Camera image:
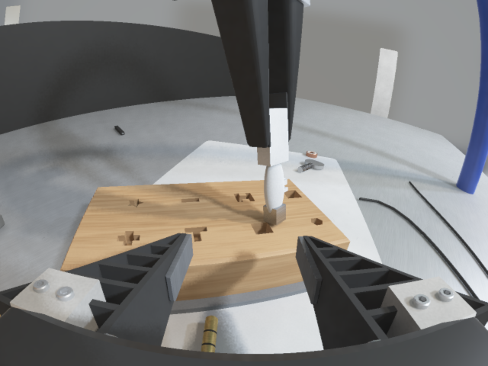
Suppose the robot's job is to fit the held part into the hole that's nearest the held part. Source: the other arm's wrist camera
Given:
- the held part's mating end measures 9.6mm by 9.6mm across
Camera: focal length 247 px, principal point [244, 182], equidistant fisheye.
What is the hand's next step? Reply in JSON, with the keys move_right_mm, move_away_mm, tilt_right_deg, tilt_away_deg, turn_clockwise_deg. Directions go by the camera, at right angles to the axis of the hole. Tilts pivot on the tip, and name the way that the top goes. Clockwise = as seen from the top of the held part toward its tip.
{"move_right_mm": -6.7, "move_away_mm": -8.5, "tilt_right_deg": 9, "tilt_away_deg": -6, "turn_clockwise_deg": 30}
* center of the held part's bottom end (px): [274, 220]
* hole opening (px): [261, 228]
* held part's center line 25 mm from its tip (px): [274, 180]
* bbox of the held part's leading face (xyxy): [264, 216, 285, 225]
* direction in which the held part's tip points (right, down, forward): [0.06, 0.95, 0.30]
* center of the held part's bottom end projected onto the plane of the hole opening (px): [274, 222]
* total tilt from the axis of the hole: 11°
